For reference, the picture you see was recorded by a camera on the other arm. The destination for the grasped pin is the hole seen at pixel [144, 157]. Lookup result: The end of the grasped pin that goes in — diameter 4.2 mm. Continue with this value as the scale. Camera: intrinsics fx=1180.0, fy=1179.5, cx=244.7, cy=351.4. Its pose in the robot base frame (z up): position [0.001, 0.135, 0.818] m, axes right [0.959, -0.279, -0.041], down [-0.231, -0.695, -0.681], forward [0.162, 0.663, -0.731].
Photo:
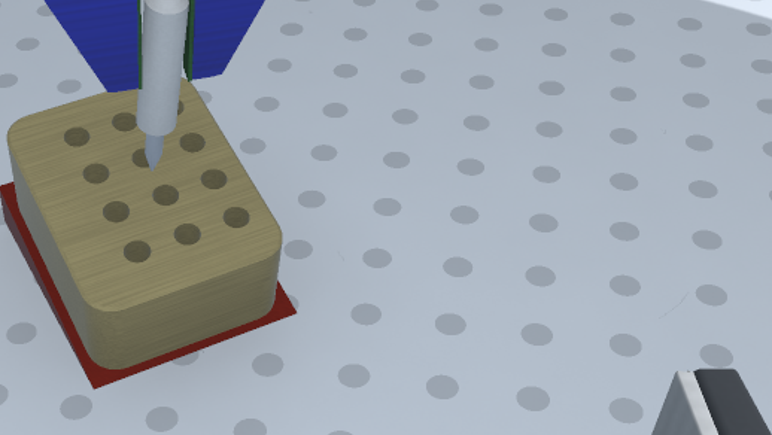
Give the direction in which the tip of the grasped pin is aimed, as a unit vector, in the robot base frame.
[-0.11, 0.21, -0.97]
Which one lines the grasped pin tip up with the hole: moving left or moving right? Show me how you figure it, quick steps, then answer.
Tip at (152, 170), hole at (144, 157)
Gap along the axis ≈ 2.3 mm
Pushed straight in, it lands at (152, 176)
Its miss has a component of 6.9 px right
Scale that way ≈ 4.05 px/mm
Offset = 6.9 / 4.05 = 1.7 mm
Final answer: left
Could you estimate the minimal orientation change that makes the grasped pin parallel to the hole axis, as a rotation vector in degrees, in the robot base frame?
[0, -4, -1]
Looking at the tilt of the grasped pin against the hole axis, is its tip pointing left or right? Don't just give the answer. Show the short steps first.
Tip at (152, 170)
50 mm back along its center line: (165, 9)
If it were straight, that would be at (148, 13)
The difference has a component of 17.3 px right
At about 4.79 px/mm, that's 17.3 / 4.79 = 3.6 mm
Its back end leans asin(3.6 / 50) = 4° that way, so its tip points left
Final answer: left
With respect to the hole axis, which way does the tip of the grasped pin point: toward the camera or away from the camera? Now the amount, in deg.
toward, 1 degree
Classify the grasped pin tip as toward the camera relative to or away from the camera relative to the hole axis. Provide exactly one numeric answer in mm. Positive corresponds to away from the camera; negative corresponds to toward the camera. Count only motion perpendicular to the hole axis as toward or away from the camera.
-5.9
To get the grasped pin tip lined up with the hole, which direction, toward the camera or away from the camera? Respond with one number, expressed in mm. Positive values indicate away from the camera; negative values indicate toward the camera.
+5.9
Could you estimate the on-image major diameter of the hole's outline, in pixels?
26 px
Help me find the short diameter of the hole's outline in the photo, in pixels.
20 px
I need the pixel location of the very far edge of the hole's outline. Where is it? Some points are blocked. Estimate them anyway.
(144, 147)
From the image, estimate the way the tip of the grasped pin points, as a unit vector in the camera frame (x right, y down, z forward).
[-0.12, 0.55, 0.83]
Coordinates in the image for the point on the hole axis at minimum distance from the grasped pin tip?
(144, 151)
